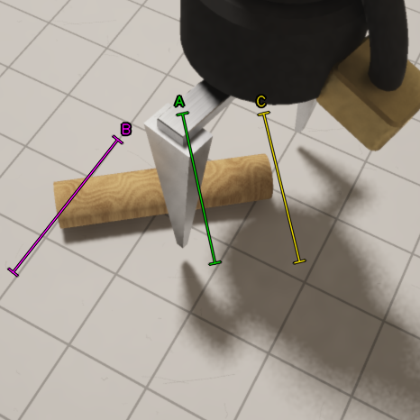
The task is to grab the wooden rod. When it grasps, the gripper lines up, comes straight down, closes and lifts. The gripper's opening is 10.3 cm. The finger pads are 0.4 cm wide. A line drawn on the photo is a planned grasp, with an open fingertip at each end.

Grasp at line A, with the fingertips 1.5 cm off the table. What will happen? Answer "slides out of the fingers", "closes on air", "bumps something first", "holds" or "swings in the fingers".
holds
